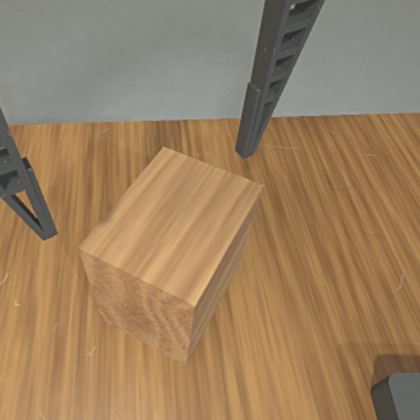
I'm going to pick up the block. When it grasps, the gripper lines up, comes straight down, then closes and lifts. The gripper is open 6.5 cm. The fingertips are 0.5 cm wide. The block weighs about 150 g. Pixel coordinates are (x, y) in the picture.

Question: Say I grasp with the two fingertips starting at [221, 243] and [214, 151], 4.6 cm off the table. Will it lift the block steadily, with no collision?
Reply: No.
